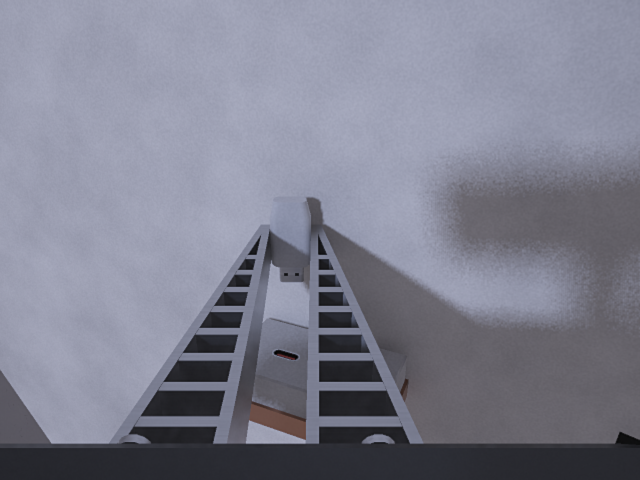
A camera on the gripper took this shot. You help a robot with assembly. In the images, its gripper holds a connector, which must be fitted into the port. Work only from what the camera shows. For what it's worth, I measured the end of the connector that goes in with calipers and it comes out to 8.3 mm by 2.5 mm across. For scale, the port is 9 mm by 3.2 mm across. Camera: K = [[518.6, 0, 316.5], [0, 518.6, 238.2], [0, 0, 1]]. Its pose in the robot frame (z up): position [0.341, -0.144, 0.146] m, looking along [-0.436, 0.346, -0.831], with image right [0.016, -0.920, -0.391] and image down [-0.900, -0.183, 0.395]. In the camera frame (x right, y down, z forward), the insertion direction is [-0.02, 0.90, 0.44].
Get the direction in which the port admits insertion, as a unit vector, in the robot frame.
[-1.00, 0.00, 0.00]
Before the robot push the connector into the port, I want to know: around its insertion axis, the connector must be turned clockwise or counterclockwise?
Clockwise
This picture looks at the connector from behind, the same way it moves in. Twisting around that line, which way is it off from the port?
Counterclockwise.
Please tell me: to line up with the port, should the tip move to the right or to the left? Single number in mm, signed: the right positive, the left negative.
-2
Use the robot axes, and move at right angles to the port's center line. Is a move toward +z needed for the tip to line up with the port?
yes
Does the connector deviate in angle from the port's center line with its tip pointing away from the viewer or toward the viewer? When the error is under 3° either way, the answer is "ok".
ok
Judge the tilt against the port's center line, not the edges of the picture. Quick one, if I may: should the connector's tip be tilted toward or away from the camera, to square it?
Toward
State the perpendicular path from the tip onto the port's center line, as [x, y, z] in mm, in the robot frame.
[0.0, -2.5, 10.3]
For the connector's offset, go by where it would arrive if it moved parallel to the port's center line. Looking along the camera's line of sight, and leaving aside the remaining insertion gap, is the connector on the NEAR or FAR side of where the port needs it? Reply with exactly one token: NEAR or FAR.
FAR
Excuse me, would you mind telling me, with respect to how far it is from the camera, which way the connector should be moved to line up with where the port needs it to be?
Nearer the camera
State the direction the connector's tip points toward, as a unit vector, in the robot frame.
[-1.00, 0.00, -0.04]
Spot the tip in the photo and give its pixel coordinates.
(292, 280)
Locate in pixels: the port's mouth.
(285, 355)
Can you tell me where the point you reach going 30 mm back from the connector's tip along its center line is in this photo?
(289, 199)
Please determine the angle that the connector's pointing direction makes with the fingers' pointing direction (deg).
90°
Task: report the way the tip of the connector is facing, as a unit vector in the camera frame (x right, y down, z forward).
[0.00, 0.88, 0.47]
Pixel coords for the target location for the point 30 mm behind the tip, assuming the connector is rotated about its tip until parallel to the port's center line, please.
(291, 198)
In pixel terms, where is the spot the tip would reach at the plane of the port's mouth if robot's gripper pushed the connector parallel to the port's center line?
(292, 336)
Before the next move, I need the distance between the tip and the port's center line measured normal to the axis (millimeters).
11 mm
